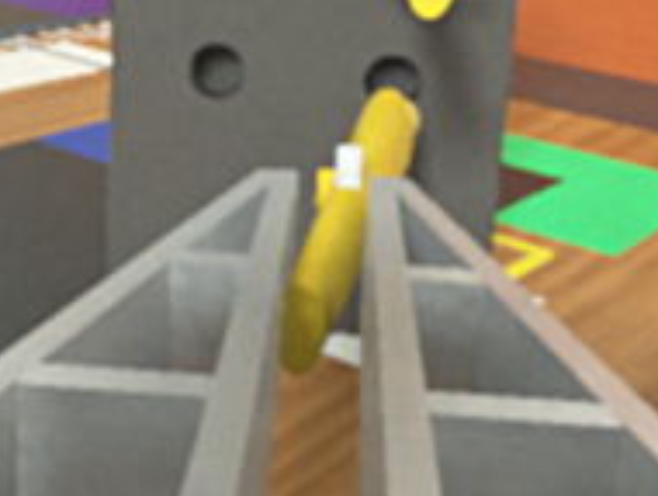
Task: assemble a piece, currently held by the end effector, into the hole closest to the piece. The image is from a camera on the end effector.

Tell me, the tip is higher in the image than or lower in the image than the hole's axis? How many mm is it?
Lower, 2.5 mm

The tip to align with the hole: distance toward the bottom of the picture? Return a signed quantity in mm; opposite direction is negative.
-2.5

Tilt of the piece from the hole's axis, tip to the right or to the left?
Right

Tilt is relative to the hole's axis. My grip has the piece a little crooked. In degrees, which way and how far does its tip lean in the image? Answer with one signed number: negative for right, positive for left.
-7°

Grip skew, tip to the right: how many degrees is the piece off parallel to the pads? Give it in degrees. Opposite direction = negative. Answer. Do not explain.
+7

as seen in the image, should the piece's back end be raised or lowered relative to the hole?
it should be lowered.

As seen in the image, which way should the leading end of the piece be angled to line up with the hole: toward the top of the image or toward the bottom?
top

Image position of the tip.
[392, 122]

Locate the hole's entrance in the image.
[392, 82]

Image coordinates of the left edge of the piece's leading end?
[366, 120]

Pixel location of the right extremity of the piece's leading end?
[419, 123]

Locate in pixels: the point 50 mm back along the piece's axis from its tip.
[339, 242]

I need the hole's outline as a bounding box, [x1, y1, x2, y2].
[363, 54, 421, 110]

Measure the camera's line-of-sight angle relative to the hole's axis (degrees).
14 deg

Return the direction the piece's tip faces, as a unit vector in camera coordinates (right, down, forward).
[0.17, -0.22, 0.96]

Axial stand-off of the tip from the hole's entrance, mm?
Unclear from nearly end-on: roughly 0 to 18 mm. A side view would help.

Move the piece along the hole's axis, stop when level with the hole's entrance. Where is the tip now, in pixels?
[390, 99]

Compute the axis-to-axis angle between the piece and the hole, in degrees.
8 deg
